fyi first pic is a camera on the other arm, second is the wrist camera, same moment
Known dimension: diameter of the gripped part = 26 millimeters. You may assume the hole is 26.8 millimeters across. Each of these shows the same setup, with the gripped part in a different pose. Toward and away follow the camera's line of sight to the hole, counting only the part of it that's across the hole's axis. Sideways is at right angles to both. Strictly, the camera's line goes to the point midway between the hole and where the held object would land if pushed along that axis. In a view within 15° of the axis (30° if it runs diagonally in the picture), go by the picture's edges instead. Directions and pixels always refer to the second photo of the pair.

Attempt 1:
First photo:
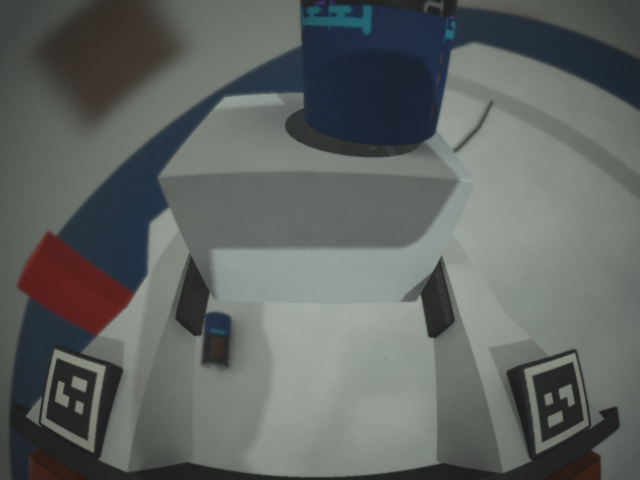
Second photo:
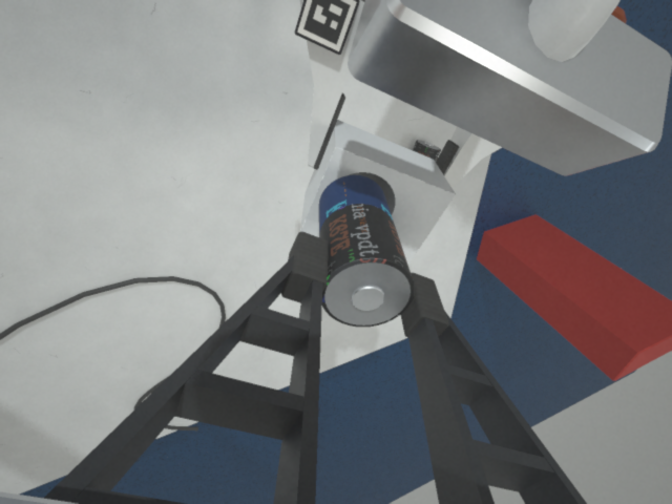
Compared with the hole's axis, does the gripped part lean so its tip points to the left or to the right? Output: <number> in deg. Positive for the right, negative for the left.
-2

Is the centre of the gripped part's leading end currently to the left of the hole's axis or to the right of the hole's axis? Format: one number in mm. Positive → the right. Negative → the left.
-3.4
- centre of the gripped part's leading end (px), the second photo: [352, 205]
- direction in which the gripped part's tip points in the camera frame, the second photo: [-0.05, -0.60, 0.80]
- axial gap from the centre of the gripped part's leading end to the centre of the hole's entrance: 1.1 mm

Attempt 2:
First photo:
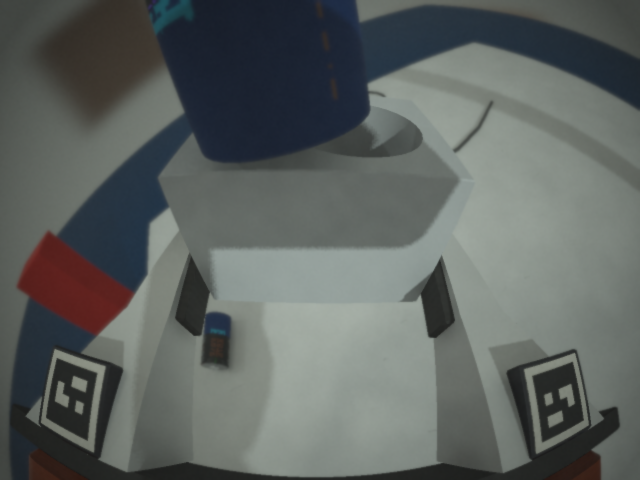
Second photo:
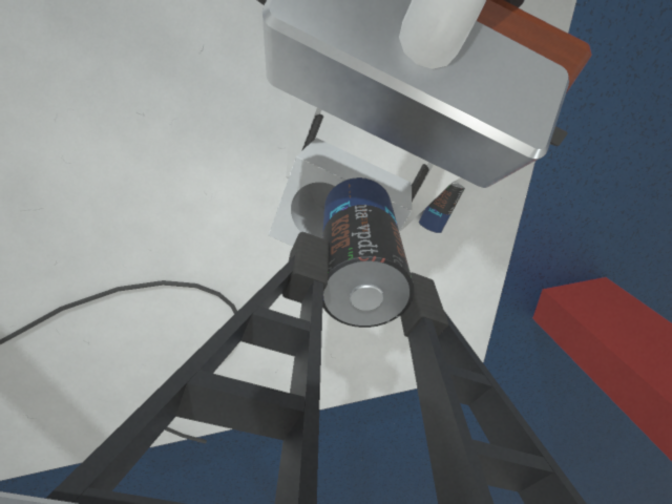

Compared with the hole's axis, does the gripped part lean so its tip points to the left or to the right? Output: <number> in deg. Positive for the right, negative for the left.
-11

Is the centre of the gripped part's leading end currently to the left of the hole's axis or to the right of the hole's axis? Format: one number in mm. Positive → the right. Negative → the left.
12.4
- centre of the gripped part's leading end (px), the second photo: [357, 208]
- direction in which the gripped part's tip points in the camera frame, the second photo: [0.00, -0.58, 0.82]
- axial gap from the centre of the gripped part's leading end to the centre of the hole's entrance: 4.8 mm
